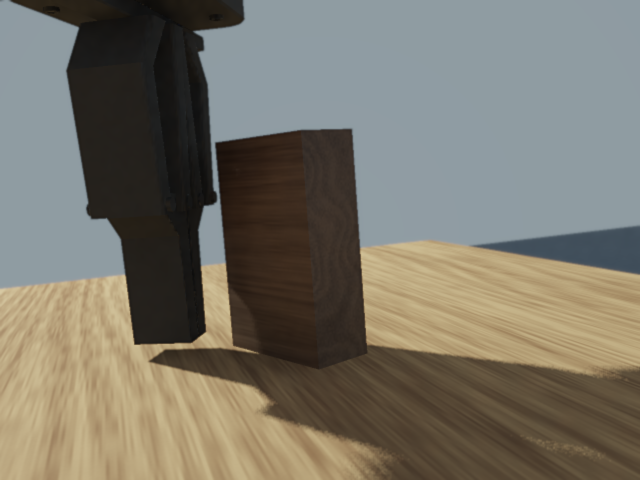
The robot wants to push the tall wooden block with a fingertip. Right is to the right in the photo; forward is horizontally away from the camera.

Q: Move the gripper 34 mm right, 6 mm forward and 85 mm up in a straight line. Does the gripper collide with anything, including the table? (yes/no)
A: yes
